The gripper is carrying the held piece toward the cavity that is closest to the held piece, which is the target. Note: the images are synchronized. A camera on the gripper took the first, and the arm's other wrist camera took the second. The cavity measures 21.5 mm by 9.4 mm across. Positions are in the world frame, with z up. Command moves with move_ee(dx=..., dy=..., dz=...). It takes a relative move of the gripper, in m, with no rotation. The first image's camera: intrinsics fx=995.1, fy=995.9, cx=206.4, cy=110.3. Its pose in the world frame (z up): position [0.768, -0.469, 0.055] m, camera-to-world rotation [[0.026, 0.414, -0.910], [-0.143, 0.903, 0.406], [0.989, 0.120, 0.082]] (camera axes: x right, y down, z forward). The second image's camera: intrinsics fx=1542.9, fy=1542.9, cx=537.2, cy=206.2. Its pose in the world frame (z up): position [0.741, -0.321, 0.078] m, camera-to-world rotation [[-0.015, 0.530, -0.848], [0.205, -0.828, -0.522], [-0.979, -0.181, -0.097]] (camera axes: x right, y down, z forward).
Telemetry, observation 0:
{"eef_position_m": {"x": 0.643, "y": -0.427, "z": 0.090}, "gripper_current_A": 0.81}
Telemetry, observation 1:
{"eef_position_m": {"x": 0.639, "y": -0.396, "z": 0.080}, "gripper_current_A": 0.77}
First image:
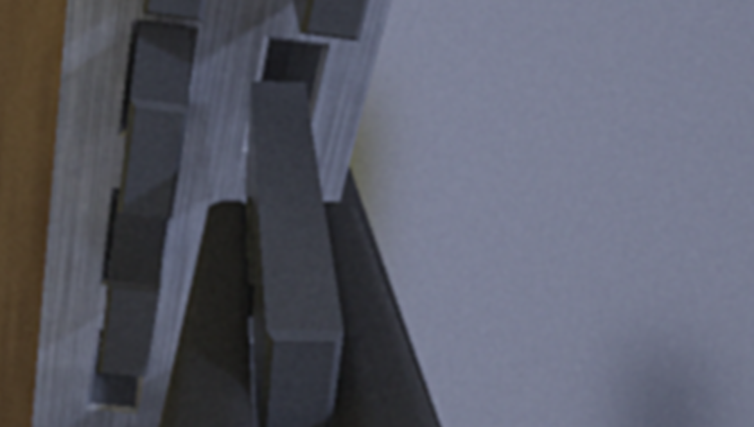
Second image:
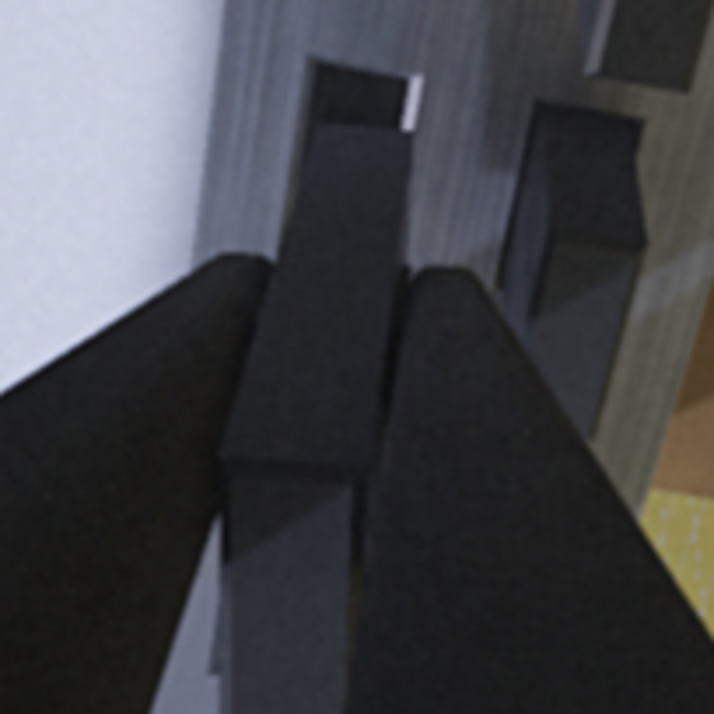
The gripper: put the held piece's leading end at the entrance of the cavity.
move_ee(dx=-0.012, dy=-0.001, dz=0.003)
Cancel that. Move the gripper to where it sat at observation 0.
move_ee(dx=0.004, dy=-0.031, dz=0.010)
